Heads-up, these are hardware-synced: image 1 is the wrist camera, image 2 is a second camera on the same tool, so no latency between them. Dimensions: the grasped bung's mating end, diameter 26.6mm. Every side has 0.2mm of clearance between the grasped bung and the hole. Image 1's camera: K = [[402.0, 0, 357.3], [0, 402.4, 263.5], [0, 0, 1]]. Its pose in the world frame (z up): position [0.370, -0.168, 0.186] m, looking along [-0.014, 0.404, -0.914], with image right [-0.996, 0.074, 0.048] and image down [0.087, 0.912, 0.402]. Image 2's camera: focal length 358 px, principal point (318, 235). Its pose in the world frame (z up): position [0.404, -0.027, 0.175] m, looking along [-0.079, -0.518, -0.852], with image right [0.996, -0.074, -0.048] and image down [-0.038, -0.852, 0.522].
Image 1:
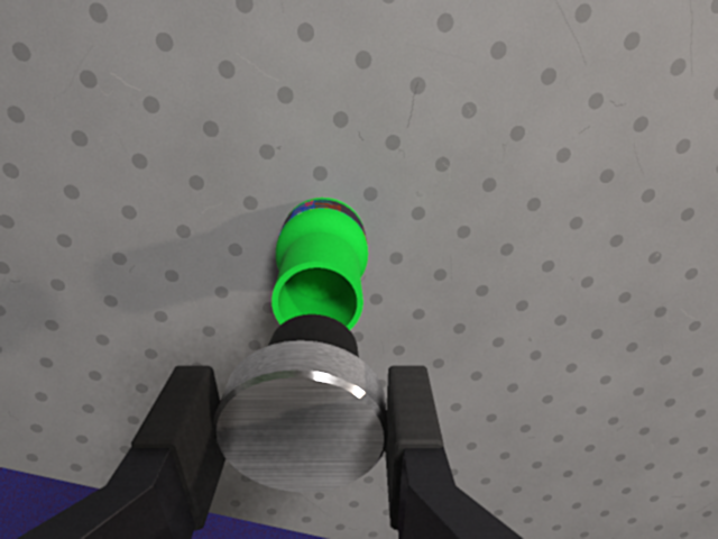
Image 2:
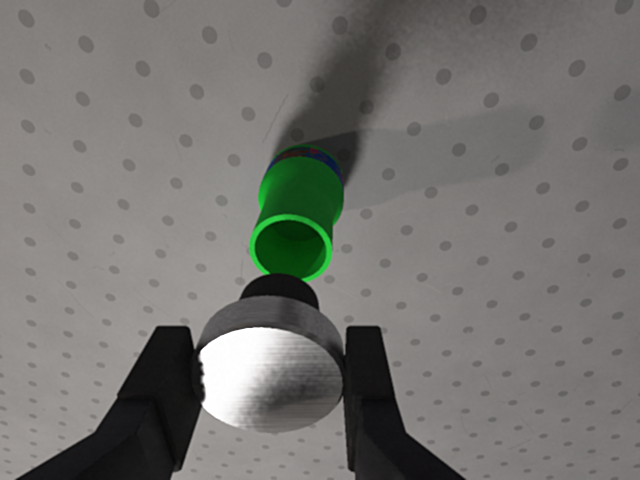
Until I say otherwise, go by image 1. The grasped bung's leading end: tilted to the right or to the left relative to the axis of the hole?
right
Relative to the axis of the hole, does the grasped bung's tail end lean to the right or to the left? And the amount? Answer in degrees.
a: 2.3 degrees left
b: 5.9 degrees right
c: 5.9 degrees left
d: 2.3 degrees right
a
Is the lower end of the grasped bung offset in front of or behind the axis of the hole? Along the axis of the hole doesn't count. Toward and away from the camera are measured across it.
in front
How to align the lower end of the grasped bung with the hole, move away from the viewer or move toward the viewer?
away
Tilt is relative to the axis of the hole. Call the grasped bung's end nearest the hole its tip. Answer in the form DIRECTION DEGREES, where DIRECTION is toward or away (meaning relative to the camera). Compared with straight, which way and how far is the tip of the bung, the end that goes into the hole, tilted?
toward 4.2
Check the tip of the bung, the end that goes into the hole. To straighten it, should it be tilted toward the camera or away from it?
Away from it
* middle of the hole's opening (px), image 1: (317, 303)
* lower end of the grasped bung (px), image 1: (313, 350)
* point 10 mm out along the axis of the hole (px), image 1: (316, 318)
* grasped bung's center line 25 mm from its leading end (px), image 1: (303, 424)
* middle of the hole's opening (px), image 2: (290, 251)
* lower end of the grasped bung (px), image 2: (279, 306)
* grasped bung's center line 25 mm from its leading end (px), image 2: (269, 371)
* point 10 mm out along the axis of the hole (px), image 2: (287, 267)
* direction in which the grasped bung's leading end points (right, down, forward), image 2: [0.00, -0.46, 0.89]
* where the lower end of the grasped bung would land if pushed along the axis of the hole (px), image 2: (290, 253)
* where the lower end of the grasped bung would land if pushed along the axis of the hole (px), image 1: (318, 300)
